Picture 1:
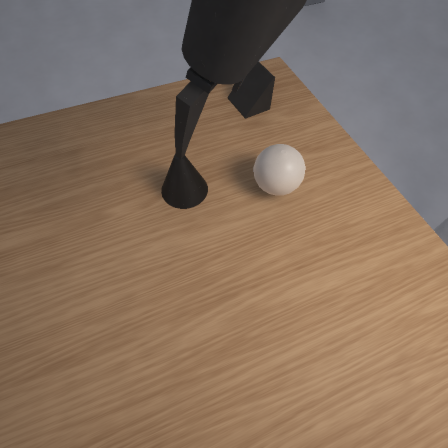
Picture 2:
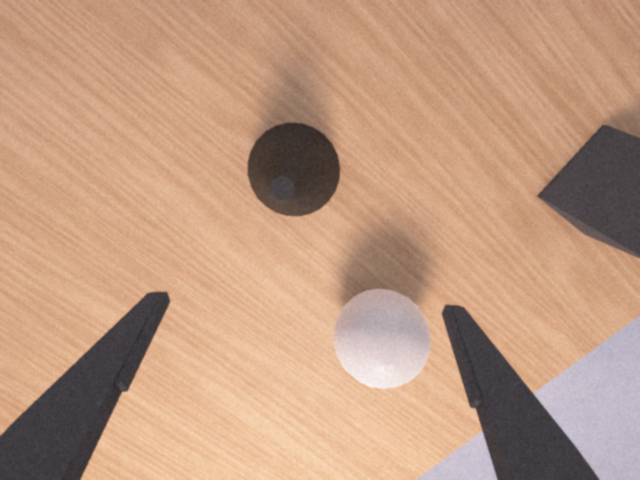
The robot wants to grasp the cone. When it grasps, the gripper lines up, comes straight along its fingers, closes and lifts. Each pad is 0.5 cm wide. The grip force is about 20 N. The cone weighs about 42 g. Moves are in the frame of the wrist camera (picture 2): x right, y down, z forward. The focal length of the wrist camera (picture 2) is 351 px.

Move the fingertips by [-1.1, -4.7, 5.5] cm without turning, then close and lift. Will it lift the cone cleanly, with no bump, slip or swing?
Yes.
